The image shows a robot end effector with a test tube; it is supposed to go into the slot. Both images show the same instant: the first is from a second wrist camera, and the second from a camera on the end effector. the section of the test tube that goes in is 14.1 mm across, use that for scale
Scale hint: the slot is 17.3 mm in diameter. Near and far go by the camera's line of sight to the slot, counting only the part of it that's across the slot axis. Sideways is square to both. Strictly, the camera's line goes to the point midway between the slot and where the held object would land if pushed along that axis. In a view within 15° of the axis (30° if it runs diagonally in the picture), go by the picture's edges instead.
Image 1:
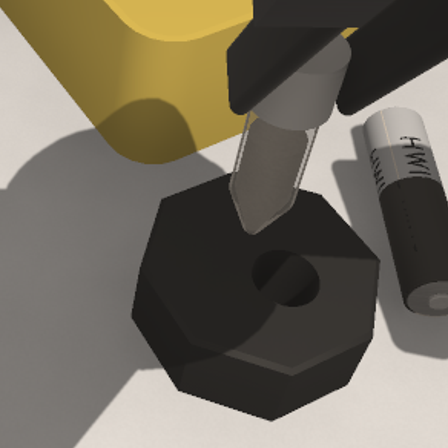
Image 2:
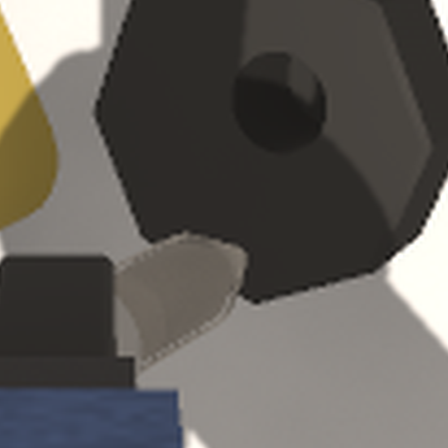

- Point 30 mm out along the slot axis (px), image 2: [194, 141]
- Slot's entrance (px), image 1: [285, 277]
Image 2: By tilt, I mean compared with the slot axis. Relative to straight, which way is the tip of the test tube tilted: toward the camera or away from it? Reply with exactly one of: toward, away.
toward
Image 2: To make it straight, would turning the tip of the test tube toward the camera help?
No
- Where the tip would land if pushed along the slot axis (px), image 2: [318, 204]
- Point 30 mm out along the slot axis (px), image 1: [313, 204]
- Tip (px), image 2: [236, 257]
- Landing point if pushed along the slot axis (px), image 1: [227, 304]
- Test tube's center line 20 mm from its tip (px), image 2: [165, 297]
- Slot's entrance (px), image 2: [278, 103]
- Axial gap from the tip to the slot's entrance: 31.5 mm
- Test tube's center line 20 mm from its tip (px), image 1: [268, 168]
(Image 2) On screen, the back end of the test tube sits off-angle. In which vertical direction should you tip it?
Down
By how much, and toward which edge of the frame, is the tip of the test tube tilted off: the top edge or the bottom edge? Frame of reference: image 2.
1.7° toward the bottom edge
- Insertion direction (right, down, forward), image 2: [0.52, -0.33, 0.79]
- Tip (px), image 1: [251, 228]
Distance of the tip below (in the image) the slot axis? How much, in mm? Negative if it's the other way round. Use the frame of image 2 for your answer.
18.0
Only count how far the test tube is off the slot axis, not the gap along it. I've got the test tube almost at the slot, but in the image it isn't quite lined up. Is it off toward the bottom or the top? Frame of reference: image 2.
bottom
